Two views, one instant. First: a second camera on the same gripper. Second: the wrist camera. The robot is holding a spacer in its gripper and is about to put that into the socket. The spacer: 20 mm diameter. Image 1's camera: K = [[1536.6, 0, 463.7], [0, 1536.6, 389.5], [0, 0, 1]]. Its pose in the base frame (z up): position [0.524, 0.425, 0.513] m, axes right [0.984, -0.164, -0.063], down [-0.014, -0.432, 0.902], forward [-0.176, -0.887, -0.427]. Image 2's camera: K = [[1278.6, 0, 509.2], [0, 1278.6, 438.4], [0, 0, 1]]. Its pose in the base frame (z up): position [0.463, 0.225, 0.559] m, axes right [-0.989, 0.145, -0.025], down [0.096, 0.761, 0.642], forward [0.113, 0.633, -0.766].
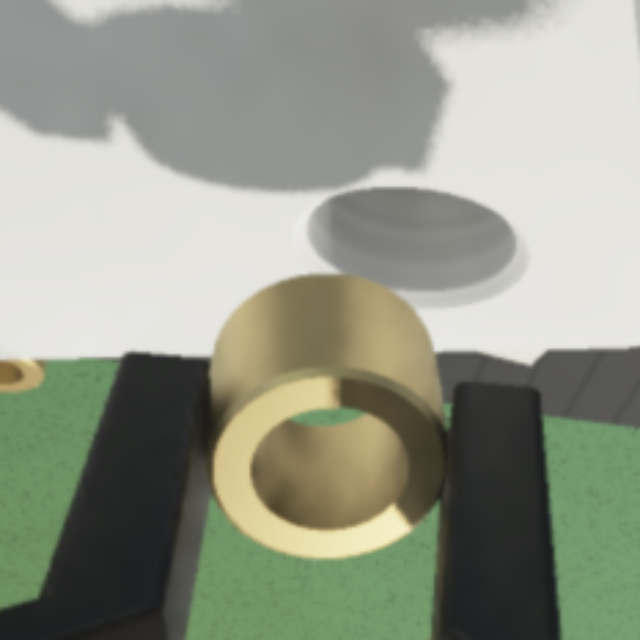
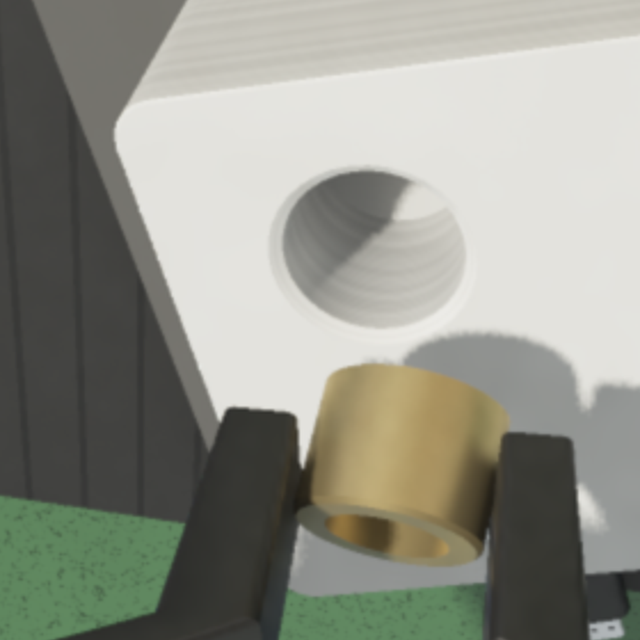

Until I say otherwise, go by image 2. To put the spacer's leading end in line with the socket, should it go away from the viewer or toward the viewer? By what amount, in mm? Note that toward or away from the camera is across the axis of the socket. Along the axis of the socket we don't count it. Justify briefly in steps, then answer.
Image 2: leading end at (417, 405), socket at (373, 259)
Image 1: leading end at (324, 368), socket at (410, 251)
Let g be the gap along the axis, d the offset away from image 2's camera, and s the offset to the right in image 2
s ≈ 7.3 mm
In image 2 it looks 14.0 mm out along the axis: 0.54 g + 0.84 d - 0.04 s = 14.0
In image 1 it looks 11.1 mm out along the axis: 0.86 g - 0.5 d - 0.05 s = 11.1
Solving: g = 16.9 mm, d = 6.1 mm
Answer: toward, 6.1 mm
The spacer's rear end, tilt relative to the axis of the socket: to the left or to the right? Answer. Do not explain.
left
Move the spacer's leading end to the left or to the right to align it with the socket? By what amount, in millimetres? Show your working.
Leading end at (417, 405), socket at (373, 259)
Gap along the axis ≈ 16.8 mm
Pushed straight in, it lands at (429, 315)
Its miss has a component of 64.5 px to the right
Scale that way ≈ 8.81 px/mm
Offset = 64.5 / 8.81 = 7.3 mm
Answer: left, 7.3 mm
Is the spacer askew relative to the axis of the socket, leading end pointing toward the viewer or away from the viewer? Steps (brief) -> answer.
If it were straight, the spacer would be seen about 39° from end-on
It's seen about 69° from end-on
Its rear end leans 69 - 39 = 30° away from the viewer, so its leading end points toward the viewer
Answer: toward
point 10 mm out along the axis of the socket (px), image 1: (402, 342)
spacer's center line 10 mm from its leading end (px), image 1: (327, 436)
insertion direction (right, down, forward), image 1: [0.06, -0.90, 0.43]
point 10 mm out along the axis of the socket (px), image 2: (363, 310)
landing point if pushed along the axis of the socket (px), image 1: (342, 208)
